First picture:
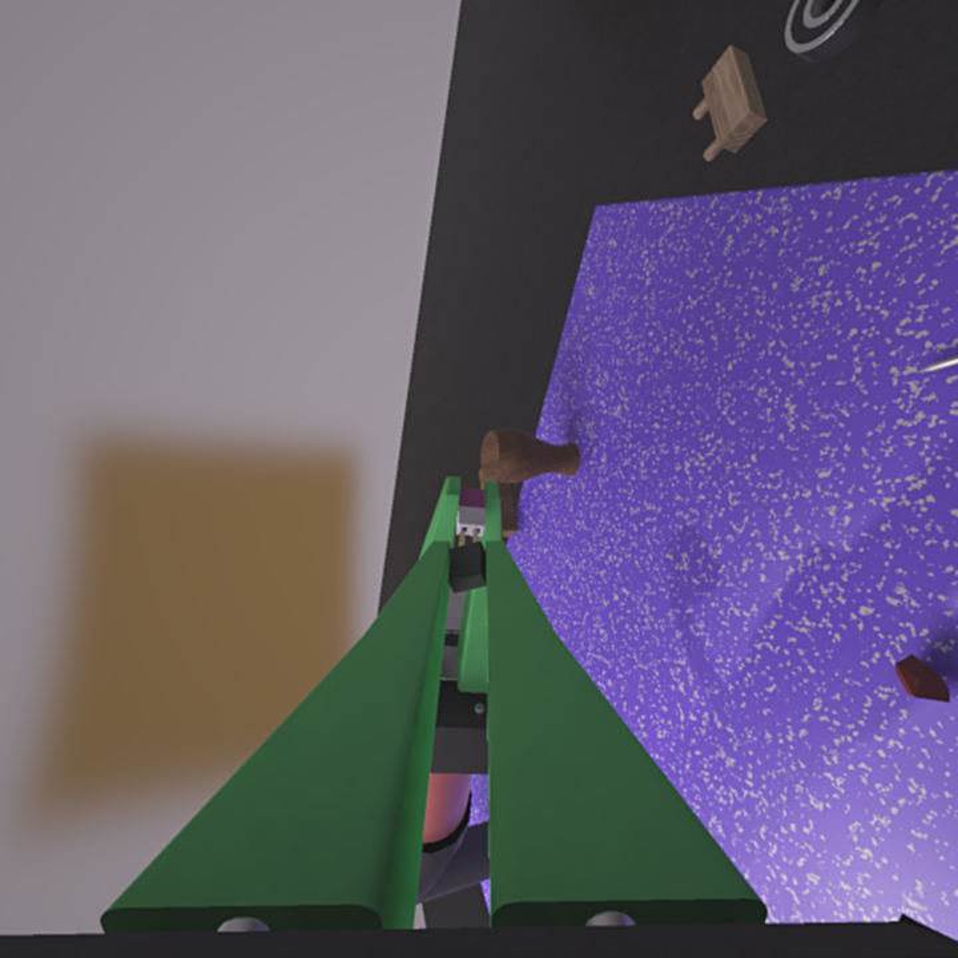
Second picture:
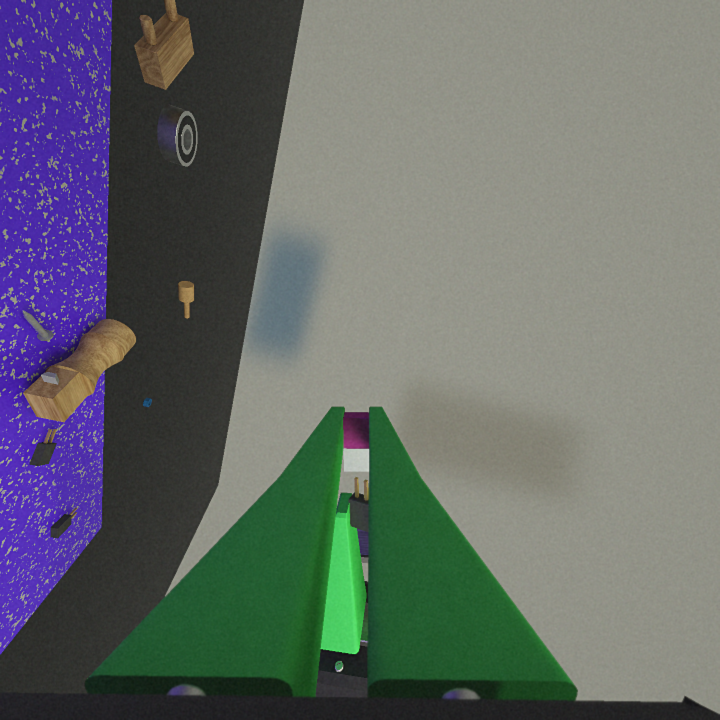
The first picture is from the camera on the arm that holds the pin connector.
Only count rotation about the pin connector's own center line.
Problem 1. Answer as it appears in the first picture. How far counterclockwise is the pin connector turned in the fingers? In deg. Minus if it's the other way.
17

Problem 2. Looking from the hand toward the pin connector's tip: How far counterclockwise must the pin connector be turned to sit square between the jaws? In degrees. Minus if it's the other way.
-17

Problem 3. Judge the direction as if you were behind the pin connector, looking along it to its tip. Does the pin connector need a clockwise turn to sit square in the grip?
Yes

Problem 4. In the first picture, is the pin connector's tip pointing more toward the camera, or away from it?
Away
